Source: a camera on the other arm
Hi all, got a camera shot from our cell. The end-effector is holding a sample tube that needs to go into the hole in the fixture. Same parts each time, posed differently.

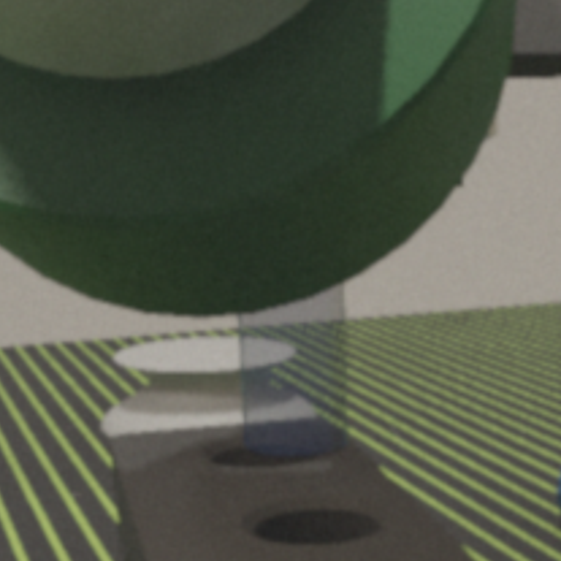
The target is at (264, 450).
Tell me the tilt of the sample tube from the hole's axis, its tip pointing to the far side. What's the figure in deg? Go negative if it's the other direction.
1
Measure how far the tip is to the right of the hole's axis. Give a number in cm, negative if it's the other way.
0.61
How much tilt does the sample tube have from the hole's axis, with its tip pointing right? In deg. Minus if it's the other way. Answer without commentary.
0
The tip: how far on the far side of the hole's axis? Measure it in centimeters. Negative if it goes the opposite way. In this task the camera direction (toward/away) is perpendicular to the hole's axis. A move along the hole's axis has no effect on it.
-0.12
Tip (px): (296, 446)

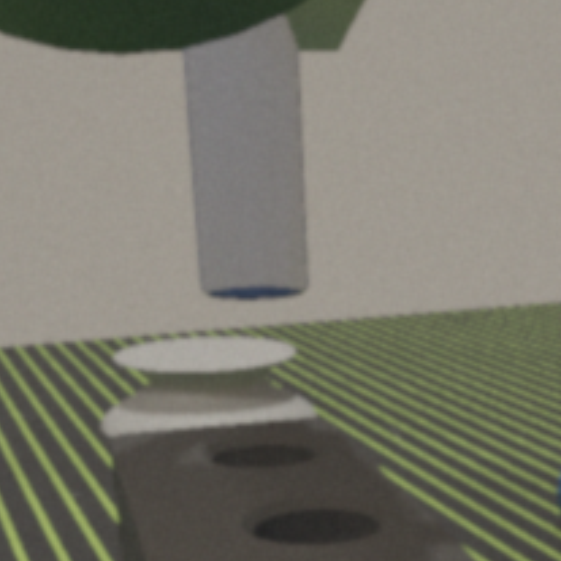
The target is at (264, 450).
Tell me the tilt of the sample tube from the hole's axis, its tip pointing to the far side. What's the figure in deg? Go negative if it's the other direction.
0
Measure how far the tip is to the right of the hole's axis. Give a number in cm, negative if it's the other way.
0.00
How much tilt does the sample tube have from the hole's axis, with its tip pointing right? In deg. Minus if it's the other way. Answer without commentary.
0
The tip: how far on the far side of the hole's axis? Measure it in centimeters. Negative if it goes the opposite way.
0.00
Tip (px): (255, 293)

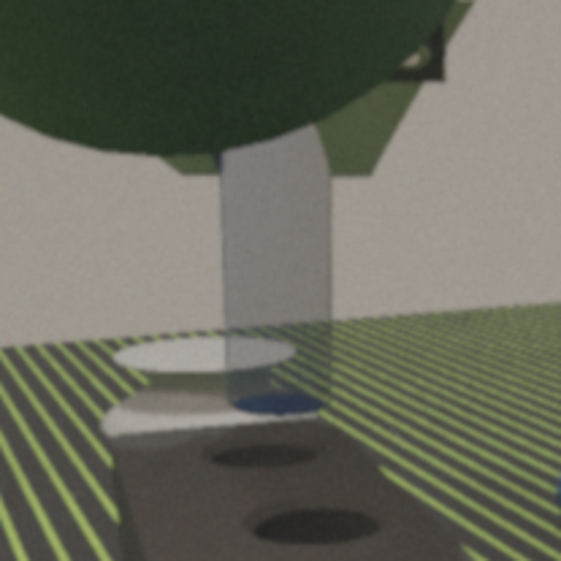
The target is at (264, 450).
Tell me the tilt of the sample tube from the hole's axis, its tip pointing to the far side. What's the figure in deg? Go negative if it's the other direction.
1
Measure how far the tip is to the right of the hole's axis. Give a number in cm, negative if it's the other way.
0.33
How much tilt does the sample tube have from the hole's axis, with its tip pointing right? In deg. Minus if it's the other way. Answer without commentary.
-2
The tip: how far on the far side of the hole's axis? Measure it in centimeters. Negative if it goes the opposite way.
-0.11
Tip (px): (279, 405)

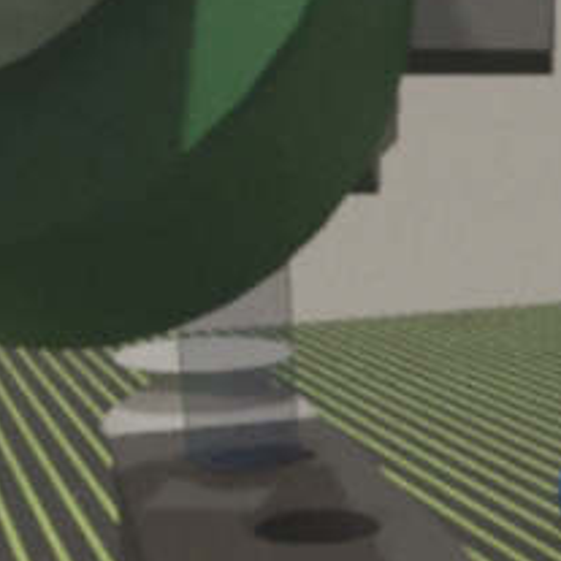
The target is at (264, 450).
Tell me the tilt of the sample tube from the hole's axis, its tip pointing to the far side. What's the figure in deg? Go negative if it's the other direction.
2
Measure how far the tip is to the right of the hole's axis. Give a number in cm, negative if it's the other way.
-0.37
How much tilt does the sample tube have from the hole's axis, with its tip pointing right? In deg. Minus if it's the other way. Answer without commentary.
0
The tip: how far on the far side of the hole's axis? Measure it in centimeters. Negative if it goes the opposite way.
-1.53
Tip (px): (244, 458)

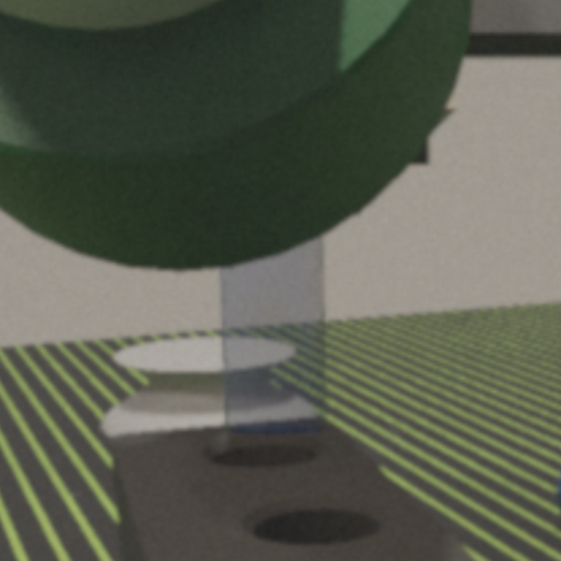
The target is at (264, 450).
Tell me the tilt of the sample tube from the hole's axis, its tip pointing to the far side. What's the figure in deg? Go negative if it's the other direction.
-10
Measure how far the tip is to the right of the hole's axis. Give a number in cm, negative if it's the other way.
0.25
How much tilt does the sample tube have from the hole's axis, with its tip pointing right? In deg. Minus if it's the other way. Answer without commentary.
-2
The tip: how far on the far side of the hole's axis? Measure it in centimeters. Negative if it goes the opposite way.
0.41
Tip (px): (276, 430)

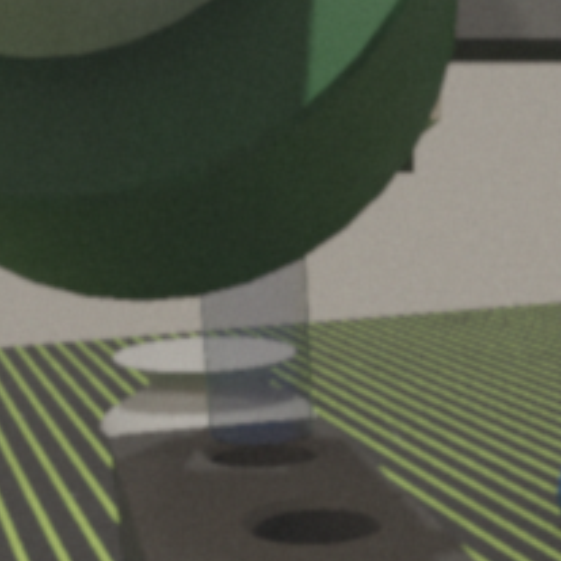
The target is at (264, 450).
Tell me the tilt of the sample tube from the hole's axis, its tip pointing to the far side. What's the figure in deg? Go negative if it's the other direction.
0
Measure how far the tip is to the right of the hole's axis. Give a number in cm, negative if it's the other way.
-0.02
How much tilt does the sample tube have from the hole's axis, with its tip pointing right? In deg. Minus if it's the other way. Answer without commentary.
0
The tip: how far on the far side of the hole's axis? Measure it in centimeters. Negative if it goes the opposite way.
-0.01
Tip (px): (262, 435)

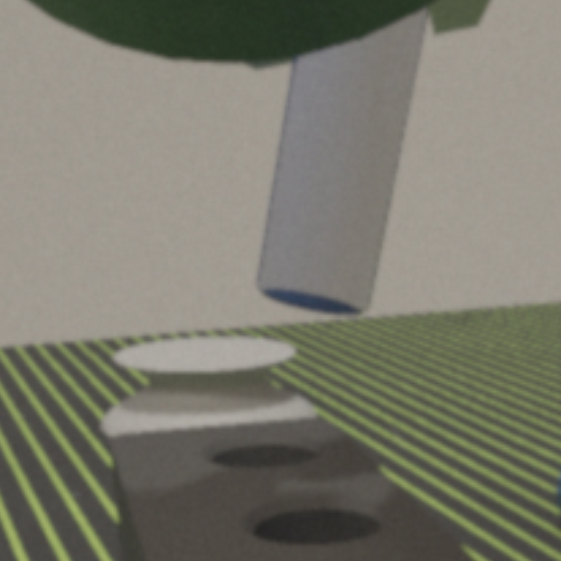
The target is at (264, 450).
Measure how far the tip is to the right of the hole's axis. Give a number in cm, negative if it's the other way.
0.97
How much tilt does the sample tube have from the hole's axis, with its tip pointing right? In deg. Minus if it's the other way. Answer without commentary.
-13
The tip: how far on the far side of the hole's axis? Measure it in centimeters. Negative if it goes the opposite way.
-1.63
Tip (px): (312, 302)

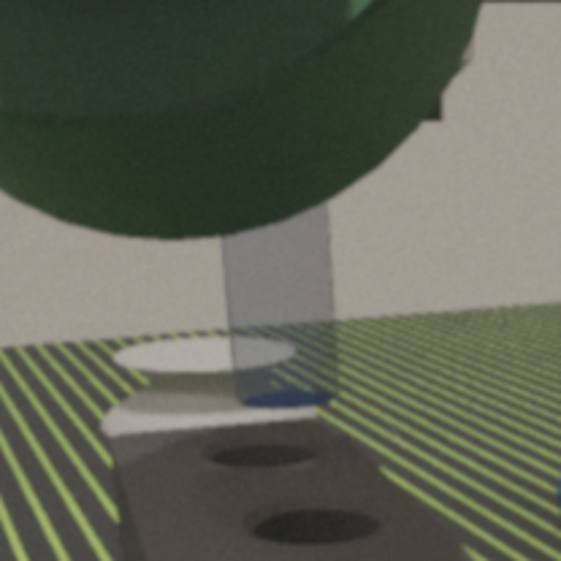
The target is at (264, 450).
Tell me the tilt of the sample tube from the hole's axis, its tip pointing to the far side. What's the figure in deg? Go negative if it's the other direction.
-2
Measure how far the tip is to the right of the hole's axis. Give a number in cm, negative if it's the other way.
0.49
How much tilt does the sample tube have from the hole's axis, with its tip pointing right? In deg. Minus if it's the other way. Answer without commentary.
1
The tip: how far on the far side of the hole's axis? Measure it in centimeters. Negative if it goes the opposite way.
-0.14
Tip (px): (288, 399)
